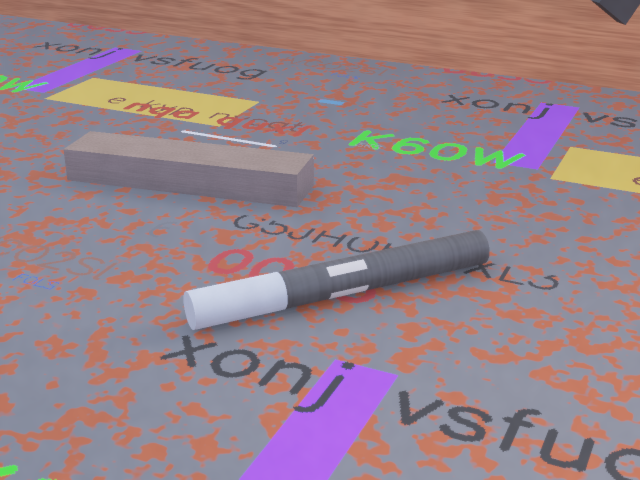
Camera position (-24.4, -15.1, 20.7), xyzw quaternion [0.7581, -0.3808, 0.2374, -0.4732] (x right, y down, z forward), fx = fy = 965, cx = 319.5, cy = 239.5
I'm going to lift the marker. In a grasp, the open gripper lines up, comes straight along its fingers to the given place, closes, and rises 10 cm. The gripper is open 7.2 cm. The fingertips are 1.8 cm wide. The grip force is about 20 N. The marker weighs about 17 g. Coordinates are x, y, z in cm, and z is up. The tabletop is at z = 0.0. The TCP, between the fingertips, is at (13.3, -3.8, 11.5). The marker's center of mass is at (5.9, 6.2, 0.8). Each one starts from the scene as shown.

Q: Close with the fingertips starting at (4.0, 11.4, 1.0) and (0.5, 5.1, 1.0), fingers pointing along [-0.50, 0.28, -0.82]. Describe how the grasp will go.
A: It's held firmly, and lifts cleanly.

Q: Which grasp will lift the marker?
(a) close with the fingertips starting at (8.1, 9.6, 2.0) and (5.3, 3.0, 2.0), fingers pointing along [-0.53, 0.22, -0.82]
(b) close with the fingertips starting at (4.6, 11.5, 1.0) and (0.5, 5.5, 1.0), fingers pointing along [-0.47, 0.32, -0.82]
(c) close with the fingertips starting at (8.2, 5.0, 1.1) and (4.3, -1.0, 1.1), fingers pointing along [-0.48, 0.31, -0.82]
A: (b)

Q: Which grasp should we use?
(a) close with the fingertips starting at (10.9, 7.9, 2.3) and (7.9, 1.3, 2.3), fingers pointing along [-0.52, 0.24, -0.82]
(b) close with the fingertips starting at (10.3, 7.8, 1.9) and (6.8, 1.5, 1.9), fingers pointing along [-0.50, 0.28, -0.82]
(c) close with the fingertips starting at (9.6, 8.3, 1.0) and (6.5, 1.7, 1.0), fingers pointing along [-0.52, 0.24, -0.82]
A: (c)

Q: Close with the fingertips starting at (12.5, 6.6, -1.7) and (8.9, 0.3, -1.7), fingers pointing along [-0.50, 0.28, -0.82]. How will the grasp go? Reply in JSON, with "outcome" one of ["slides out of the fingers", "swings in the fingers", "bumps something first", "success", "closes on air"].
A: {"outcome": "bumps something first"}

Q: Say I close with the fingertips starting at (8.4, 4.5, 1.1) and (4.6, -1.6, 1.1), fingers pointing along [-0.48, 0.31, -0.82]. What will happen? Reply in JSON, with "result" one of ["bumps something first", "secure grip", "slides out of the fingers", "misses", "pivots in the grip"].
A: {"result": "bumps something first"}

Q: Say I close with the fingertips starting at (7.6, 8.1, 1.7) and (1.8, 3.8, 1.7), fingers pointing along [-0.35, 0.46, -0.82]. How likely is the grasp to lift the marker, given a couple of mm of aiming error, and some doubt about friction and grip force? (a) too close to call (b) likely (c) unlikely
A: a
